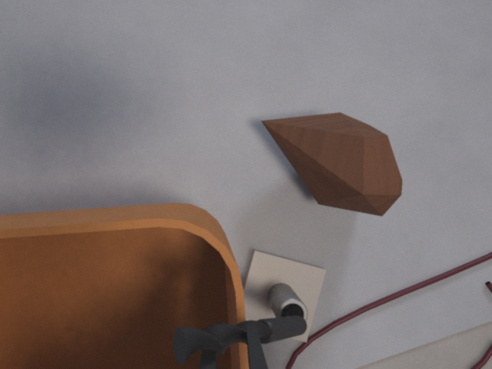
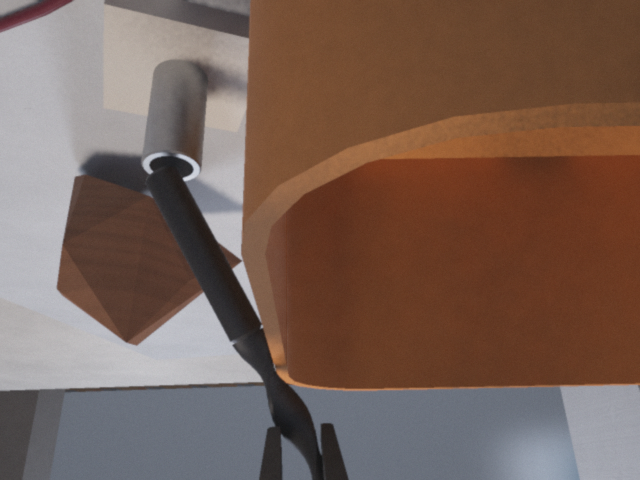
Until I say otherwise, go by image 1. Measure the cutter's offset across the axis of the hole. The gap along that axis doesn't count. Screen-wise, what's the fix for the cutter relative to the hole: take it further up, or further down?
Take it further up on the screen.
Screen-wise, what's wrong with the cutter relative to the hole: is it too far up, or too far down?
It's too far down on the screen.
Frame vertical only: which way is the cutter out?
Toward the bottom
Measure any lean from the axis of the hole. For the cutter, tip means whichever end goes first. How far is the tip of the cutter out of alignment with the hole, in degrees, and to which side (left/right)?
29 degrees, right
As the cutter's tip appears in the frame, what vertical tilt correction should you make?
Tip tilted up
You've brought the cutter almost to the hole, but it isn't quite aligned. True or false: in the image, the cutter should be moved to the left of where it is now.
True
